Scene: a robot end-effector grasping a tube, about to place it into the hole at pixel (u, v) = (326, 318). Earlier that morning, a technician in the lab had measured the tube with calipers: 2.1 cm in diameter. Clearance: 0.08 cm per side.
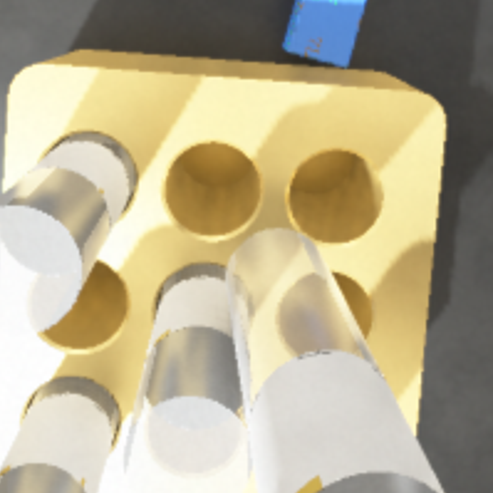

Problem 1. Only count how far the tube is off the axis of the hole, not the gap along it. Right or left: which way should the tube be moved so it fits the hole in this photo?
right

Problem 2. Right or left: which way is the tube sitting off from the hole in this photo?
left

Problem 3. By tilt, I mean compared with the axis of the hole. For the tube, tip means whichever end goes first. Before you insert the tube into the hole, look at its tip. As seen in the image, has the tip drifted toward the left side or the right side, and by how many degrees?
The left side, 4 degrees

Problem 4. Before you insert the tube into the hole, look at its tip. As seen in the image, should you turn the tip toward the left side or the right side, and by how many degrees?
The right side, 4 degrees

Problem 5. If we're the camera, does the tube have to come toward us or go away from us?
away from us

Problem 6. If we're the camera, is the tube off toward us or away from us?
toward us

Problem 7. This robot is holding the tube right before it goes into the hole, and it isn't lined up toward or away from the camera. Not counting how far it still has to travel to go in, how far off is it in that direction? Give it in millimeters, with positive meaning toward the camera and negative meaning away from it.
+21 mm

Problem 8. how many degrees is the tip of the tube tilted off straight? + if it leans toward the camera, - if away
+3°

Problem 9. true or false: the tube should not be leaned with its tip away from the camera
false

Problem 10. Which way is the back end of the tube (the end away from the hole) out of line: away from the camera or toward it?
Away from the camera
